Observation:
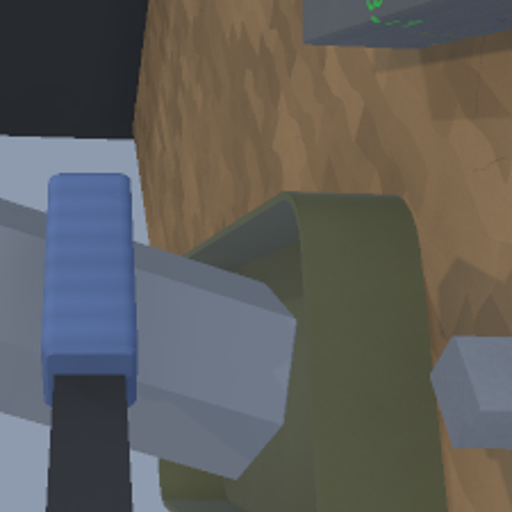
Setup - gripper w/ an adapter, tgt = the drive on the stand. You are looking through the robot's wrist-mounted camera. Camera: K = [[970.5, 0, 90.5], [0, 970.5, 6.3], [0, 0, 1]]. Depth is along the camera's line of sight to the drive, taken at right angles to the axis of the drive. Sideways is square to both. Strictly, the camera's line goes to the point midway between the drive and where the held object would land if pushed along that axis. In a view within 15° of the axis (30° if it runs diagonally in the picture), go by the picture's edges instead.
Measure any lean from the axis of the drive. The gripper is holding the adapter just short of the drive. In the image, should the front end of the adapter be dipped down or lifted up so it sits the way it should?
up
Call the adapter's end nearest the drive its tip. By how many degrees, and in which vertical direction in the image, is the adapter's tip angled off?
14° down
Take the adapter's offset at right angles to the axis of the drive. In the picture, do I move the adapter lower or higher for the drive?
Move it lower in the picture.
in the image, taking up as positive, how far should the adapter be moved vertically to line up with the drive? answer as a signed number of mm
-1.2 mm
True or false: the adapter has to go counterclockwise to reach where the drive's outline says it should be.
False.
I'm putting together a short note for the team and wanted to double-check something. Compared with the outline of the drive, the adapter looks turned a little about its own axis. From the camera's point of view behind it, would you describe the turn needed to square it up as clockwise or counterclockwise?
Clockwise
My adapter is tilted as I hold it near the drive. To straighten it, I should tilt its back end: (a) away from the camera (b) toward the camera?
a
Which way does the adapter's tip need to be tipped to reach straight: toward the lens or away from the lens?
Toward the lens, by 10°.
